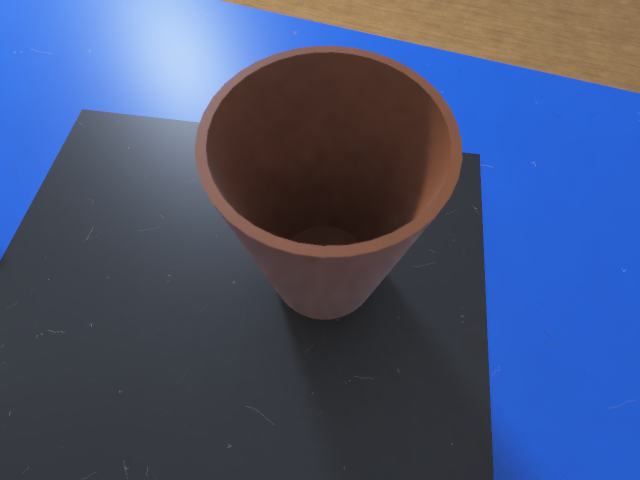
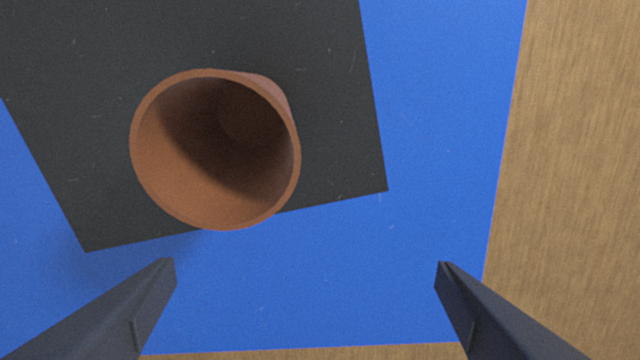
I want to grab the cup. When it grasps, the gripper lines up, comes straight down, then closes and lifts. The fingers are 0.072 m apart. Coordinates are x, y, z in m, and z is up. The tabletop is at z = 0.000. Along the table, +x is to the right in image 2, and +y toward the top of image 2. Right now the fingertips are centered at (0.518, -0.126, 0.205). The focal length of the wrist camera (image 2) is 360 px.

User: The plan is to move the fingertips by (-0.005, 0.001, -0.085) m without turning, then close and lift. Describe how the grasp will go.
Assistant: The fingers miss it, and close on air.

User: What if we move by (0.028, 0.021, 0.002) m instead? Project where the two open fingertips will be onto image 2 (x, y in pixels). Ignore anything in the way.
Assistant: (272, 202) and (557, 207)

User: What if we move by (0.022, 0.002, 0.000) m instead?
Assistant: (255, 264) and (513, 267)

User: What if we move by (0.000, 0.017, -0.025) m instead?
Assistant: (195, 179) and (417, 183)
